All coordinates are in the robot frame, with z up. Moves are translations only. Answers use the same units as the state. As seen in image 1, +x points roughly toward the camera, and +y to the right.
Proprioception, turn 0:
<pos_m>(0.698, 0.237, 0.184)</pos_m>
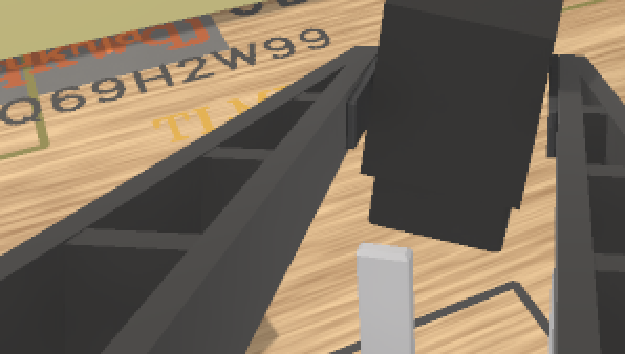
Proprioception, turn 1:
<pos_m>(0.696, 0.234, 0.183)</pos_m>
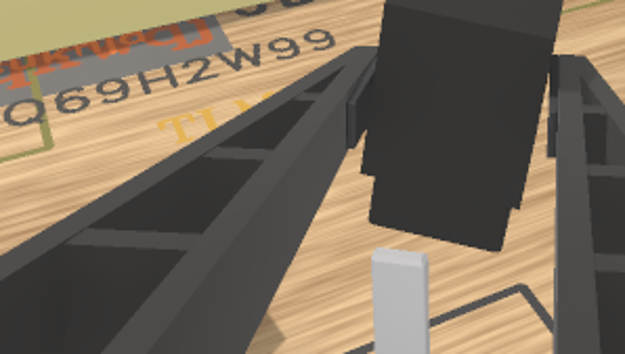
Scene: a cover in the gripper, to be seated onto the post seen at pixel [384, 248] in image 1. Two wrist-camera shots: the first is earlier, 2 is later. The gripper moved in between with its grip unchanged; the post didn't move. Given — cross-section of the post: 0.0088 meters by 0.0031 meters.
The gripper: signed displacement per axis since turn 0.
(-0.002, -0.003, -0.001)

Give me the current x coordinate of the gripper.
0.696
